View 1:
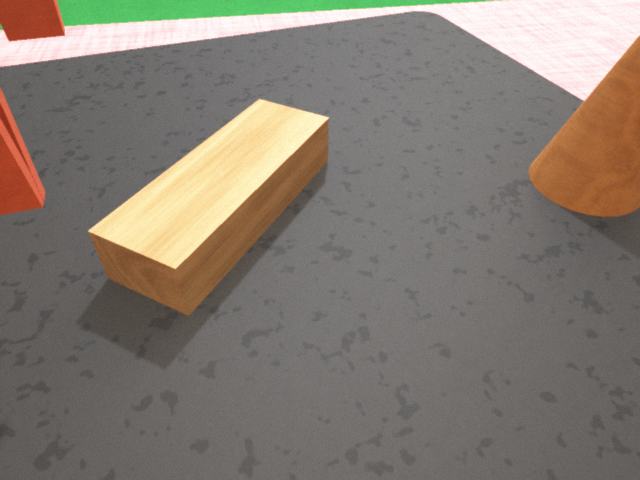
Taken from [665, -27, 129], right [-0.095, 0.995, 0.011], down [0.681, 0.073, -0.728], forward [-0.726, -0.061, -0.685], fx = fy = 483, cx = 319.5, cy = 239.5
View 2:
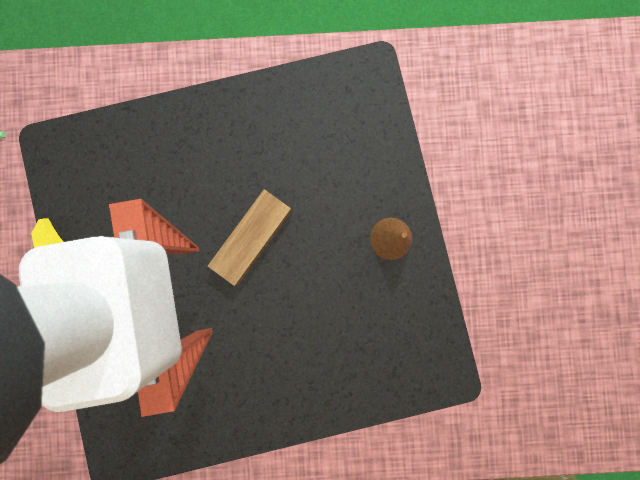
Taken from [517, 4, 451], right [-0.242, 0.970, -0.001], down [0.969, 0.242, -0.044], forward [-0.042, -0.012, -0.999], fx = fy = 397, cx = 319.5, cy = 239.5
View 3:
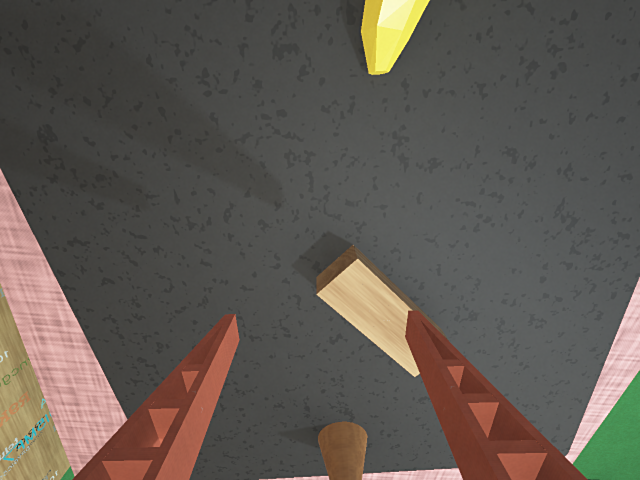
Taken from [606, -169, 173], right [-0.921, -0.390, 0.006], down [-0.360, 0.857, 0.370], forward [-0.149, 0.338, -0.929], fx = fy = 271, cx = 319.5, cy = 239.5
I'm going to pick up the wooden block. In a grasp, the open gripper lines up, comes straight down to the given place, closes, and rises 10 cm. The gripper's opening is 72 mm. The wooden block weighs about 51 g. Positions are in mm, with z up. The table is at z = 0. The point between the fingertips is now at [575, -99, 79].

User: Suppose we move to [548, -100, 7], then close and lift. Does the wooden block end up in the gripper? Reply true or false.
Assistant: false

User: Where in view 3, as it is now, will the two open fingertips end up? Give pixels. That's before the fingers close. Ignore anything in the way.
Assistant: [304, 267] and [408, 265]

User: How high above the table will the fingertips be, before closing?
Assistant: 7 mm

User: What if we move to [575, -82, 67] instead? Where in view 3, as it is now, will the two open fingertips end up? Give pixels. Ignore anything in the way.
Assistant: [234, 336] and [381, 333]

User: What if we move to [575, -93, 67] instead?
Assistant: [240, 320] and [392, 317]

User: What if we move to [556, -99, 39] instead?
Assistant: [288, 291] and [414, 288]
